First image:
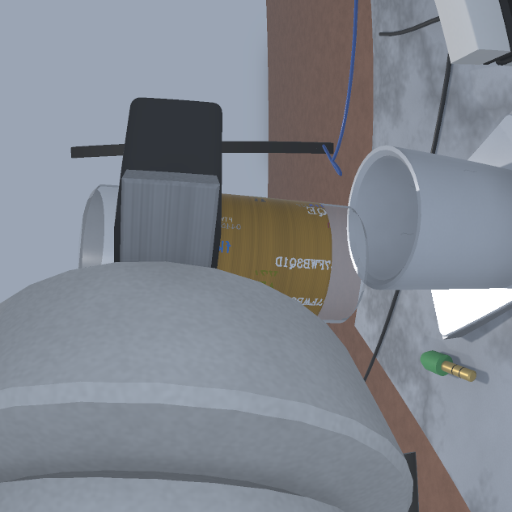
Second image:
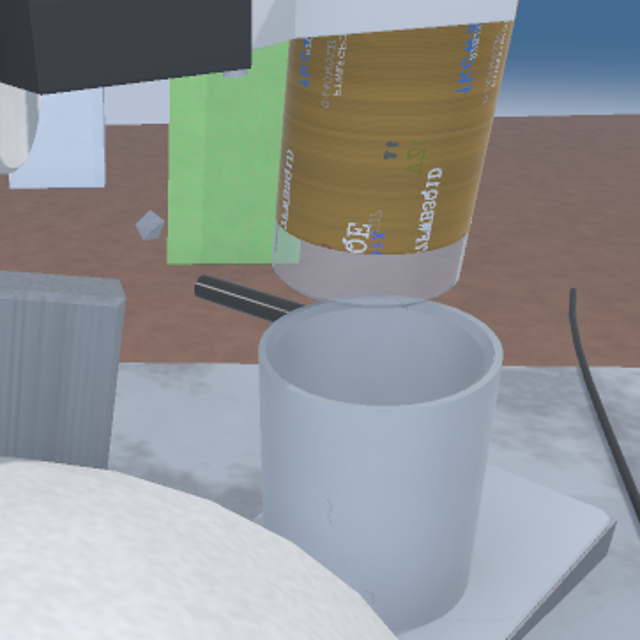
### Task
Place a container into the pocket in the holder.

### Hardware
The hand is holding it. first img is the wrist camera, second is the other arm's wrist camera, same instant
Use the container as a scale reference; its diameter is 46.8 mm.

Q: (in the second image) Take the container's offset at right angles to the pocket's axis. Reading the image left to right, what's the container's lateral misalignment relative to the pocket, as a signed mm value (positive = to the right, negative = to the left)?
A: -4.2 mm
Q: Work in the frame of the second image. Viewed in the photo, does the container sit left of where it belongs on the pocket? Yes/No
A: Yes
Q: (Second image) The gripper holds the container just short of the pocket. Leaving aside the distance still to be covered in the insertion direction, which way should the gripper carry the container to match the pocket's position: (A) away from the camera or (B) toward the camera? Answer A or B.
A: B
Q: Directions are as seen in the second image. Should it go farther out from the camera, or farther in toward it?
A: Farther in toward the camera, 20.0 mm.
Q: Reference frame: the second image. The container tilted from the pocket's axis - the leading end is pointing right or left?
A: left
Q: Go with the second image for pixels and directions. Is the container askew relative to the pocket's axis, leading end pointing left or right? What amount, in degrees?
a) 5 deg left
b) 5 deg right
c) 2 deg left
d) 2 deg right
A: a
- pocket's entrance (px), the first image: x=378, y=217
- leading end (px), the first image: x=345, y=264
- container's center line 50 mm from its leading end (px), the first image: x=222, y=255
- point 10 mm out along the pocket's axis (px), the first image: x=357, y=215
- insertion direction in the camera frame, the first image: [0.99, 0.05, 0.10]
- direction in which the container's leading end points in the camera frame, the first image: [1.00, 0.08, 0.02]
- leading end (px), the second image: x=362, y=271
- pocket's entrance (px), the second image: x=375, y=346
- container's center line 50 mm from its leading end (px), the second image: x=391, y=71
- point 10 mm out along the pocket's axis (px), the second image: x=377, y=310
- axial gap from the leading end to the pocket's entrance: 11.1 mm
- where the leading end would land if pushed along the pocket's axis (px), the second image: x=360, y=309
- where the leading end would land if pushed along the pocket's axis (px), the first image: x=369, y=265
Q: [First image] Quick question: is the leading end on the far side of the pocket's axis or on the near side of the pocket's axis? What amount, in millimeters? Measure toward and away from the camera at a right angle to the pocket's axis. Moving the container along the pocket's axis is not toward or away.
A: far side, 5.7 mm
